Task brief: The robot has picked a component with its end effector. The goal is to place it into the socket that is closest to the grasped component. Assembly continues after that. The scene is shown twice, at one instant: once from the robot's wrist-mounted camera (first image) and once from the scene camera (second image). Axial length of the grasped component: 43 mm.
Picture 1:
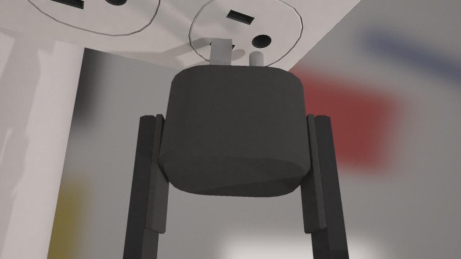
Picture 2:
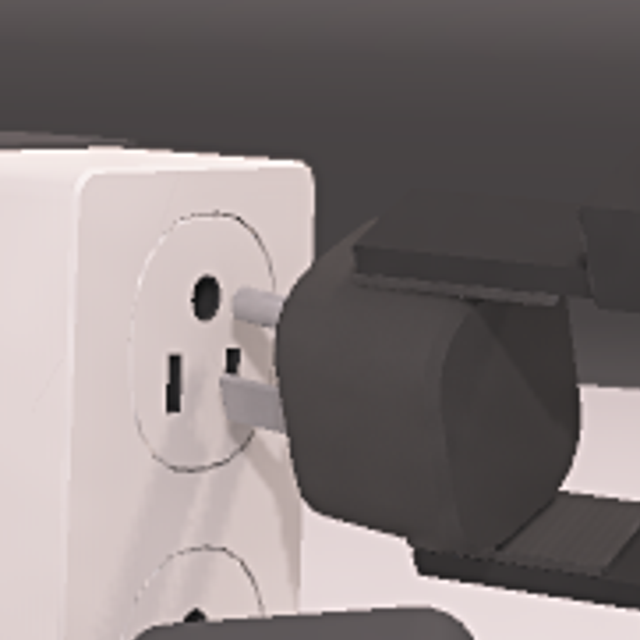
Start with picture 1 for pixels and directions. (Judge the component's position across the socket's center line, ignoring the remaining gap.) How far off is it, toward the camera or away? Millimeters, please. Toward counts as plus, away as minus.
-5.0 mm
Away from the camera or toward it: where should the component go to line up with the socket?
Toward it
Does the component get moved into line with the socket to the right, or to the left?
right
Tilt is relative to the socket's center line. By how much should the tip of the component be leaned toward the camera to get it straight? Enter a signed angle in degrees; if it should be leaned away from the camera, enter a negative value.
3.5°
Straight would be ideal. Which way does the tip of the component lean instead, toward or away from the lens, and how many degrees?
Away from the lens, 3.5°
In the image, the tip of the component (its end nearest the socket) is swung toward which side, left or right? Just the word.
right
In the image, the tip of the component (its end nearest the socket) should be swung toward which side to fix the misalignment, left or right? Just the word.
left
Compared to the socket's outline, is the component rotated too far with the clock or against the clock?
against
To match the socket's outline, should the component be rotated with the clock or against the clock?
with
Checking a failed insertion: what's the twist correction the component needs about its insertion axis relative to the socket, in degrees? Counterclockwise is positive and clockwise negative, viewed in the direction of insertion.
-25.9°
